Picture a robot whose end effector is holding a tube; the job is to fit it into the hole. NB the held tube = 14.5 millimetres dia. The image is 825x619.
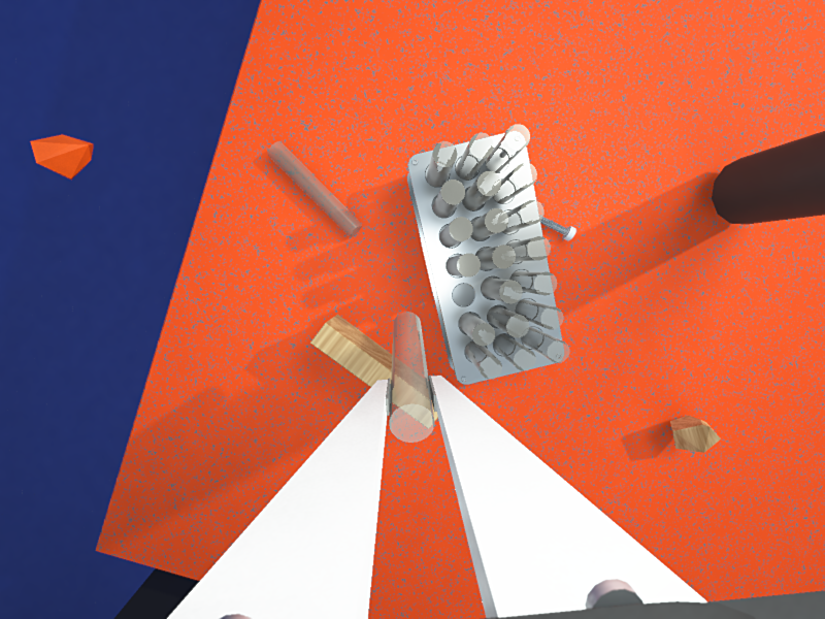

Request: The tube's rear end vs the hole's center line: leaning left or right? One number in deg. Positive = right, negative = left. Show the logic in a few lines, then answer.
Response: Leading end at [407, 323]
50 mm back along its center line: [409, 367]
If it were straight, that would be at [408, 341]
The difference has a component of 0.4 px right
At about 2.45 px/mm, that's 0.4 / 2.45 = 0.2 mm
Its rear end leans asin(0.2 / 50) = 0° that way
=> 0

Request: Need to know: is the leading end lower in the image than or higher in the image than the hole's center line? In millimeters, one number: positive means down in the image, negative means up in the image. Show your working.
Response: Leading end at [407, 323], hole at [463, 295]
Gap along the axis ≈ 80.8 mm
Pushed straight in, it lands at [405, 308]
Its miss has a component of 13.3 px down in the image
Scale that way ≈ 1.35 px/mm
Offset = 13.3 / 1.35 = 9.9 mm
=> +9.9

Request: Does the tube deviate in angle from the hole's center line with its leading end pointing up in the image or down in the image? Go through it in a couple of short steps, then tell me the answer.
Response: Leading end at [407, 323]
50 mm back along its center line: [409, 367]
If it were straight, that would be at [408, 341]
The difference has a component of 27.1 px down in the image
At about 2.41 px/mm, that's 27.1 / 2.41 = 11.2 mm
Its rear end leans asin(11.2 / 50) = 13° that way, so its leading end points up in the image
=> Up

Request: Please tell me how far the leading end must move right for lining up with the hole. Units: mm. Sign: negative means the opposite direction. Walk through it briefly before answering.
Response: Leading end at [407, 323], hole at [463, 295]
Gap along the axis ≈ 80.8 mm
Pushed straight in, it lands at [405, 308]
Its miss has a component of 58.1 px left
Scale that way ≈ 1.35 px/mm
Offset = 58.1 / 1.35 = 43.0 mm
=> +43.0
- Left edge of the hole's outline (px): [452, 295]
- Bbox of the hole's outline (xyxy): [452, 283, 475, 306]
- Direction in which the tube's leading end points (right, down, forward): [-0.04, -0.35, 0.94]
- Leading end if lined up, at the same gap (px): [487, 305]
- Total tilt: 13°
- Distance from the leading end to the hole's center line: 44.2 mm
